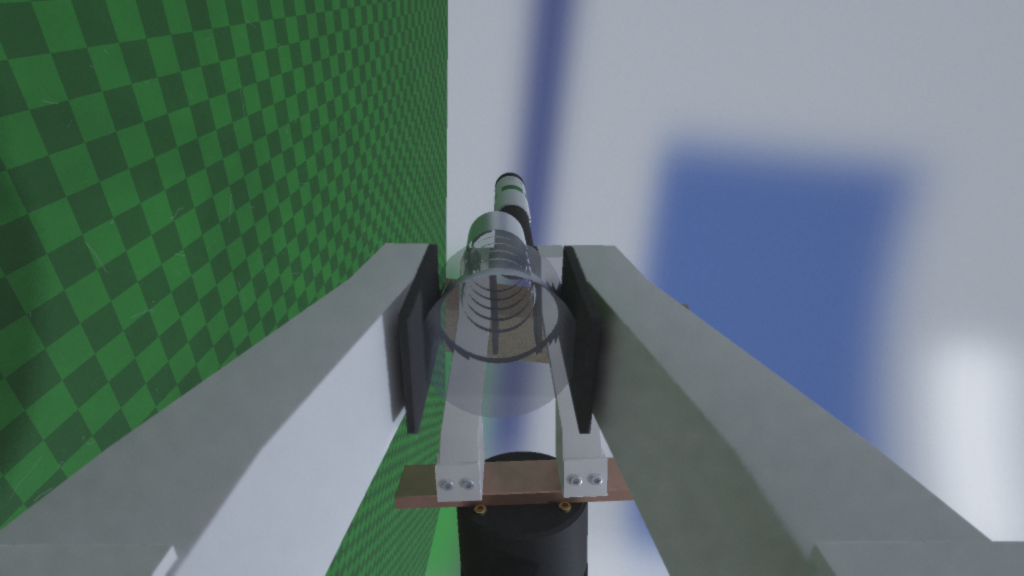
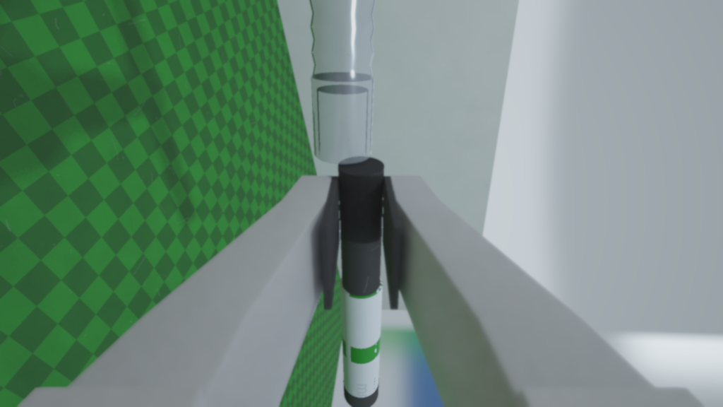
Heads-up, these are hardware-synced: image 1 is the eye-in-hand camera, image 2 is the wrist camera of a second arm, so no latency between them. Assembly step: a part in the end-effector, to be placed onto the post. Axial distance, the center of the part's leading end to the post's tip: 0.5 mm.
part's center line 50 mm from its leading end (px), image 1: [498, 293]
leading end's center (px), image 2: [342, 153]
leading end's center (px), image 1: [496, 238]
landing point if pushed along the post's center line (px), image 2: [342, 155]
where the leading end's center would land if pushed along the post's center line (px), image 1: [496, 238]
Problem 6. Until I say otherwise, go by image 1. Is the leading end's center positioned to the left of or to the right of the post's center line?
left
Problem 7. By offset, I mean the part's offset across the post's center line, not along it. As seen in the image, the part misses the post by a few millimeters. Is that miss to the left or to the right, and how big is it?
To the left, 6 mm
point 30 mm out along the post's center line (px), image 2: [361, 64]
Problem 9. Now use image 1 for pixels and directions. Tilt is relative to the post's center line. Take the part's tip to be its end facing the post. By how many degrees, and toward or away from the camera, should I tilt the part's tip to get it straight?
2.1 degrees, toward the camera.
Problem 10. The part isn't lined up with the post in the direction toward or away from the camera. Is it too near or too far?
Too near
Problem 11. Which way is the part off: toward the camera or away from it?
Toward the camera, 8 mm.
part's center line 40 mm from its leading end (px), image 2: [342, 19]
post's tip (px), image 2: [361, 165]
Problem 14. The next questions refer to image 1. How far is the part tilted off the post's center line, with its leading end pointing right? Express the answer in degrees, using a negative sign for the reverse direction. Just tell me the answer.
-1.2
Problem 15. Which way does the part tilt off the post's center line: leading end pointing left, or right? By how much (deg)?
left, 1.2 degrees
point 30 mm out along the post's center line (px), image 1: [517, 295]
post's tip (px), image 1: [514, 260]
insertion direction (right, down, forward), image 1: [-0.02, -0.38, 0.92]
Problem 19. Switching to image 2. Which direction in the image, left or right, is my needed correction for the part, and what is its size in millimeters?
Right, 6 mm
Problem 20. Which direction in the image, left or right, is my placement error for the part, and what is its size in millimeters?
Left, 6 mm
